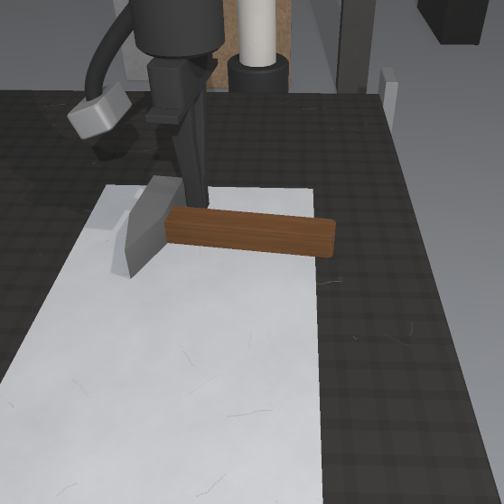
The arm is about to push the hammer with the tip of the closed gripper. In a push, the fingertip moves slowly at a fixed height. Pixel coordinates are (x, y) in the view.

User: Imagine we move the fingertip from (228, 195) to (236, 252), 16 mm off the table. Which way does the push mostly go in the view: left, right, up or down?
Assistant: down

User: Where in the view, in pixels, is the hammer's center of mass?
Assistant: (162, 218)

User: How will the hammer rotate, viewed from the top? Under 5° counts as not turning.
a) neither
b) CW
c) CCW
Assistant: b
